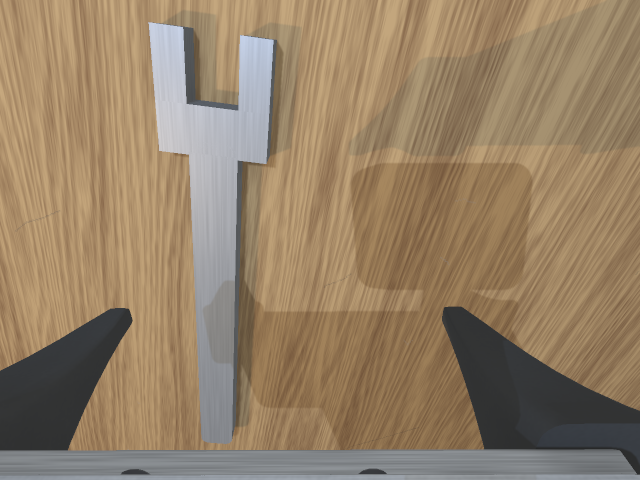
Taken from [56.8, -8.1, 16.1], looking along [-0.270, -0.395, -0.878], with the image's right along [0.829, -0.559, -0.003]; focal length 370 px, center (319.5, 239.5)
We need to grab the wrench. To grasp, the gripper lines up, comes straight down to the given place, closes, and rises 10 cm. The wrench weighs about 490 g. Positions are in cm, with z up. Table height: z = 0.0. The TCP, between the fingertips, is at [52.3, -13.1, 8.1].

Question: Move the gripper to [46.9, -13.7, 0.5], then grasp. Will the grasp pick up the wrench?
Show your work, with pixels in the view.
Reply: Open fingertips: [135, 270] and [306, 269]
Their height above the table: 0.5 cm
Way in: clear.
The fingers overlap it by 0.6 cm from their tips.
Width at the pads: 2.0 cm
Once gripped, the pads press on it about 5° from head-on.
Weight: about 490 g
Center of mass: [217, 274], 0.3 cm horizontally from the middle of where it's gripped
The pads can hold that.
Answer: Yes
